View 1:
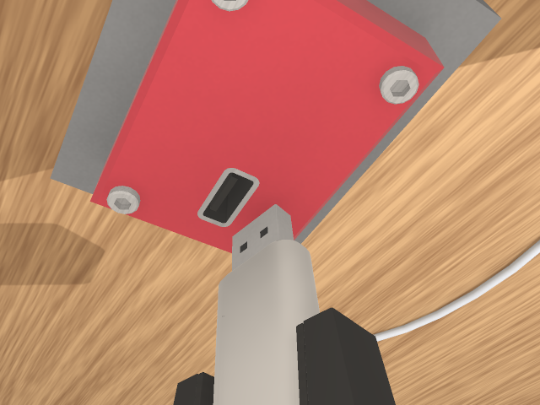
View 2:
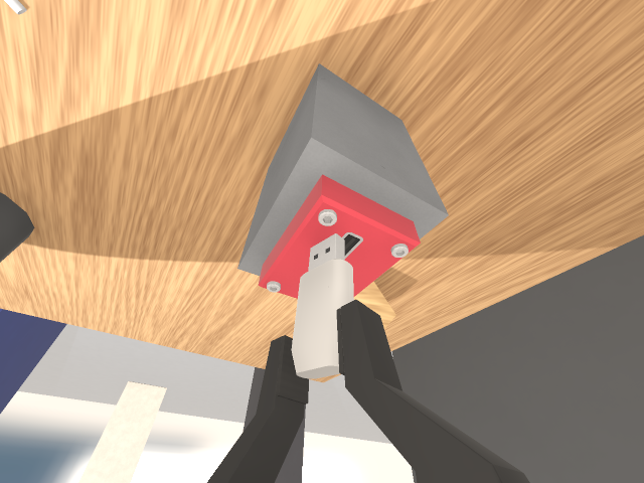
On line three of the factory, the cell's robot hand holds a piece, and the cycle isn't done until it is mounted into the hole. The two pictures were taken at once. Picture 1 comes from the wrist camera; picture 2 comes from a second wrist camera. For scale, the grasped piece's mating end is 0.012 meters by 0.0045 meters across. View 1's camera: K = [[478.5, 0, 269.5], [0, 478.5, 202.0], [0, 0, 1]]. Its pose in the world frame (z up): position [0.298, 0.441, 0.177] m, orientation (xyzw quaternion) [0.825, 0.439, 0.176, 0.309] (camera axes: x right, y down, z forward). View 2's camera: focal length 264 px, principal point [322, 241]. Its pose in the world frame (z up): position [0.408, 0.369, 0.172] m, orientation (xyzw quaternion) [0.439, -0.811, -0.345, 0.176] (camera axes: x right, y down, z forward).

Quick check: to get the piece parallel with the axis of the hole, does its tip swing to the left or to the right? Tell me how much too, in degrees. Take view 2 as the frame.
2 degrees left
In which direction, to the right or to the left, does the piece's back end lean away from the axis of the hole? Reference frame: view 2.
Left
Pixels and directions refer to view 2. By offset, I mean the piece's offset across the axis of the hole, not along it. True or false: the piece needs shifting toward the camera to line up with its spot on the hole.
False
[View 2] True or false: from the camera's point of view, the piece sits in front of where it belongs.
True
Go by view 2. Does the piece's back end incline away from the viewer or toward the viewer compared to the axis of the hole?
Away
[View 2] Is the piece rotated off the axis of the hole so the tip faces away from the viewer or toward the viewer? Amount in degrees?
3 degrees toward
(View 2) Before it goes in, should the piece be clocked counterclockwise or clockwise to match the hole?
counterclockwise
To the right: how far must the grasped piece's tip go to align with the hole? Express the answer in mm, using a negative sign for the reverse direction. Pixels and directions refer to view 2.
6.2
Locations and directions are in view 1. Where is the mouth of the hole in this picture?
[227, 198]
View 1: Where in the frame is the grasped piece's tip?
[261, 226]
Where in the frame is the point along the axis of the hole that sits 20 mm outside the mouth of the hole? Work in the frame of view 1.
[221, 279]
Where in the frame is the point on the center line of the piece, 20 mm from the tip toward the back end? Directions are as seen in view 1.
[265, 306]
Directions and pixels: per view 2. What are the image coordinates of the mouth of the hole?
[344, 247]
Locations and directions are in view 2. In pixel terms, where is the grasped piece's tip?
[327, 243]
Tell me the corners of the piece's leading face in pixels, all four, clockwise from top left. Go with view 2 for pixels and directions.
[310, 247], [336, 232], [344, 239], [319, 253]
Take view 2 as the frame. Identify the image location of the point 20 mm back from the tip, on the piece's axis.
[324, 295]
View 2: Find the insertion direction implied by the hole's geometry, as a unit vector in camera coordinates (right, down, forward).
[0.02, -0.71, 0.70]
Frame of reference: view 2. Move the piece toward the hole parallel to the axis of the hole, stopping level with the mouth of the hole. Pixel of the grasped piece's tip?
[327, 237]
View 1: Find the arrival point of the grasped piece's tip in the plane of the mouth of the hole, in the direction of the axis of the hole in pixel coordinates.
[261, 216]
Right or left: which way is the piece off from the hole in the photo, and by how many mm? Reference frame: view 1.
Right, 6.7 mm
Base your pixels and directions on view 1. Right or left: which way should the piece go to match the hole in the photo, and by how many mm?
Left, 6.7 mm
